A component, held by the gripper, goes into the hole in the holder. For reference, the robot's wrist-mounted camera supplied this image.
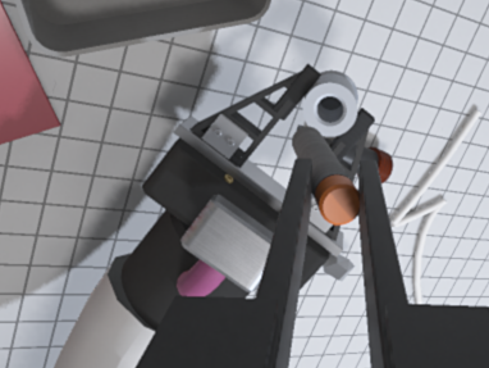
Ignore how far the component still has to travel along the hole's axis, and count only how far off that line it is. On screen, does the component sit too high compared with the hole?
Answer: No
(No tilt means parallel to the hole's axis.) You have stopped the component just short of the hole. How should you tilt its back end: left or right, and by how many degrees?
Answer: Left, 11.5°
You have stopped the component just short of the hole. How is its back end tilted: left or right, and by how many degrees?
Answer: Right, 11.5°
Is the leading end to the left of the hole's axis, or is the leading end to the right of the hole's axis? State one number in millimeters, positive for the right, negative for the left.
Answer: -13
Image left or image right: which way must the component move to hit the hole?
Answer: Image right
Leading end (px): x=298, y=125
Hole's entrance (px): x=330, y=110
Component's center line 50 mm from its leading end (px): x=317, y=160
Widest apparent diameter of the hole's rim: 27 px
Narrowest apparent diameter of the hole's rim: 27 px
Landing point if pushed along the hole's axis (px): x=302, y=114
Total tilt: 11.6°
